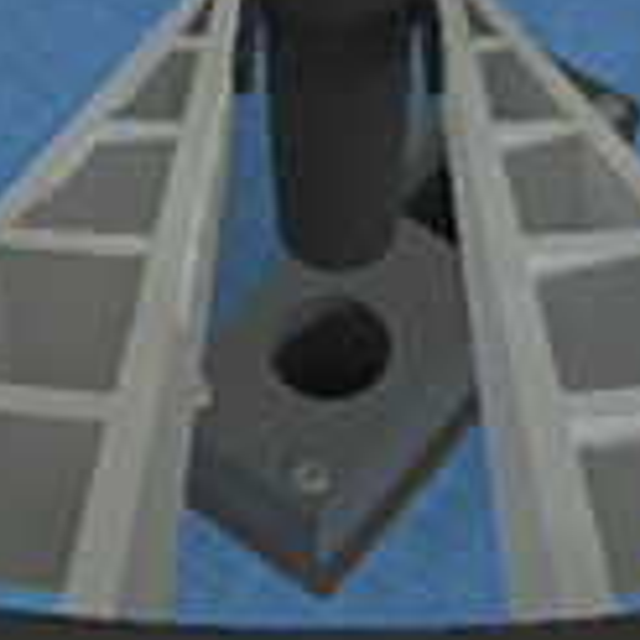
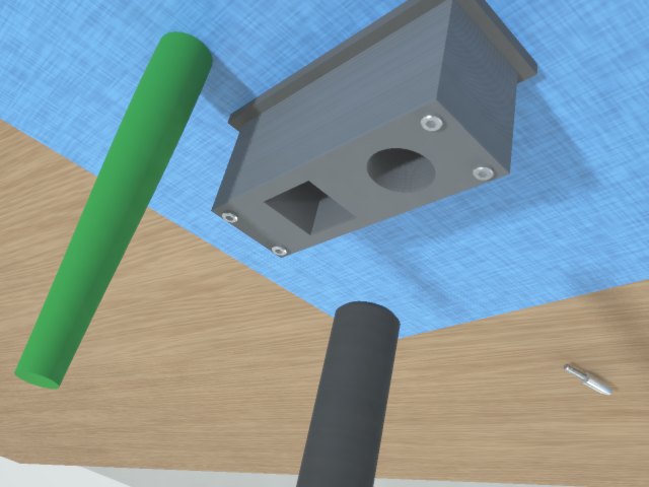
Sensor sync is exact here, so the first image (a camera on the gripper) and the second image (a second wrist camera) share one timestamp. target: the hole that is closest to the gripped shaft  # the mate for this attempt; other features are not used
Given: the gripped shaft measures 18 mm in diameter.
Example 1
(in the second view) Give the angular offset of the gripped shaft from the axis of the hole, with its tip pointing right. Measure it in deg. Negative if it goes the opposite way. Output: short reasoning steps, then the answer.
Tip at (368, 314)
30 mm back along its center line: (347, 420)
If it were straight, that would be at (347, 420)
The difference has a component of 0.3 px left
At about 4.02 px/mm, that's 0.3 / 4.02 = 0.1 mm
Its tail end leans asin(0.1 / 30) = 0° that way
=> 0
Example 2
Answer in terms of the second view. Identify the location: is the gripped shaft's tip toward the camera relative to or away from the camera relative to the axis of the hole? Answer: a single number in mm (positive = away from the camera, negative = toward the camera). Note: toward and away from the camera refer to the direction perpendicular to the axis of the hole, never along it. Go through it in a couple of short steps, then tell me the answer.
The second view: tip at (368, 314), hole at (400, 171)
The first view: tip at (337, 224), hole at (330, 346)
Let g be the gap along the axis, d the offset away from the second view's camera, and s the offset to the right in the second view
s ≈ -1.4 mm
In the second view it looks 39.7 mm out along the axis: 0.78 g + 0.62 d = 39.7
In the first view it looks 18.9 mm out along the axis: 0.36 g + 0.93 d - 0.08 s = 18.9
Solving: g = 50.3 mm, d = 0.7 mm
=> 0.7
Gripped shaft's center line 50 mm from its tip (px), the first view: (338, 45)
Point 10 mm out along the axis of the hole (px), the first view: (329, 326)
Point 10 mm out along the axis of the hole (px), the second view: (395, 196)
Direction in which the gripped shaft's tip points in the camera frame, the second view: [0.21, -0.83, 0.52]
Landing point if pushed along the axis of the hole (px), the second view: (395, 171)
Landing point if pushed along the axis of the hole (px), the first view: (337, 342)
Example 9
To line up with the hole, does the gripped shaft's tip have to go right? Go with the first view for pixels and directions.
No
